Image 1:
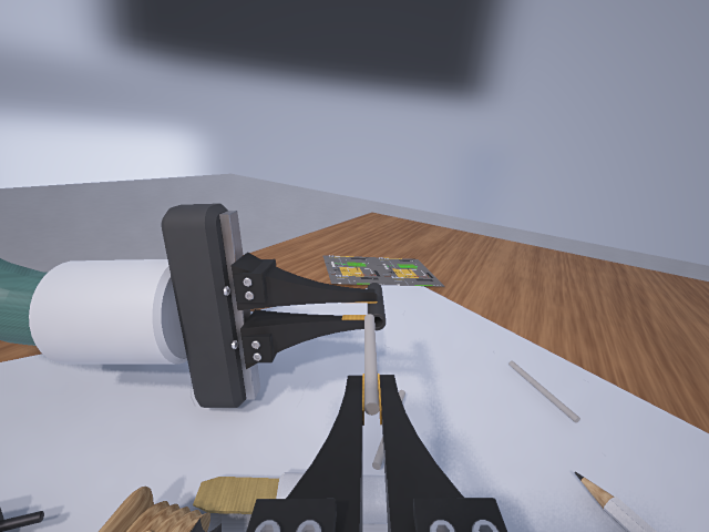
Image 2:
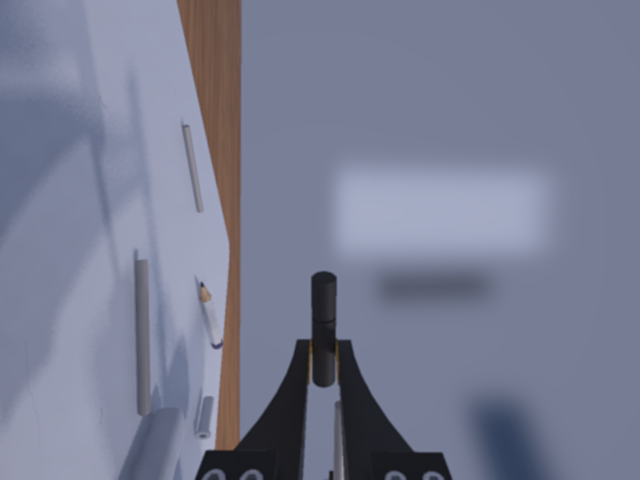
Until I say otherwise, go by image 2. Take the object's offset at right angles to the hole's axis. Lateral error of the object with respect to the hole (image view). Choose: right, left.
Right
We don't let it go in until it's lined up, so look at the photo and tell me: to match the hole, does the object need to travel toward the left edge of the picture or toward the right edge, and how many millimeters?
Toward the left edge, 7 mm
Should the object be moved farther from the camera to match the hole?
Yes
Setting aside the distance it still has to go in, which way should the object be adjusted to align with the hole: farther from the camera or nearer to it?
Farther
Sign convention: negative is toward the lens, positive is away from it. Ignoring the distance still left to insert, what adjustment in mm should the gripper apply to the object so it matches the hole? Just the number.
4
